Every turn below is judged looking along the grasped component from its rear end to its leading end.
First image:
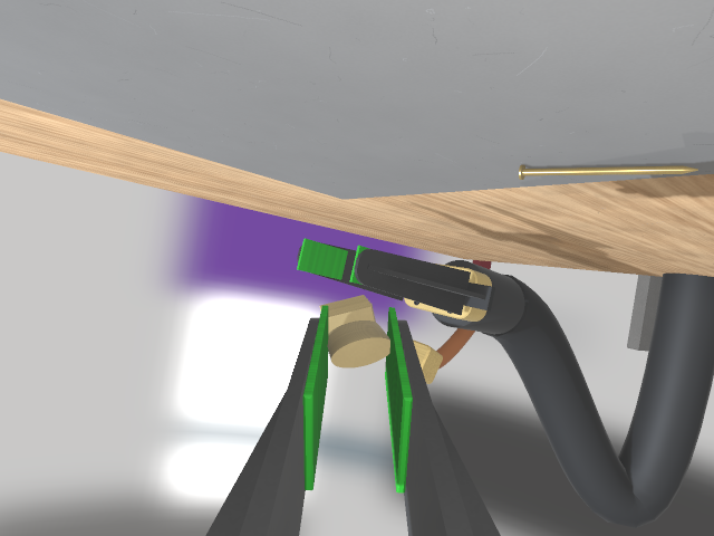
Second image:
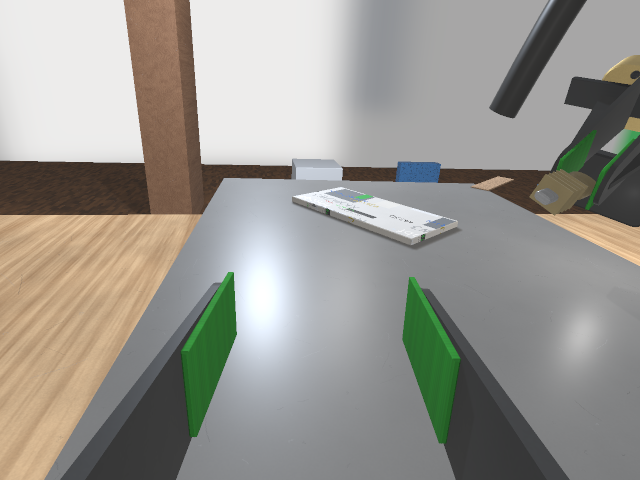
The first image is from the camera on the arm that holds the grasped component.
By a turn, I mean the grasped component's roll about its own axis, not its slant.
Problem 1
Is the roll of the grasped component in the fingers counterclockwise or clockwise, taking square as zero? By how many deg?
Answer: 14° counterclockwise
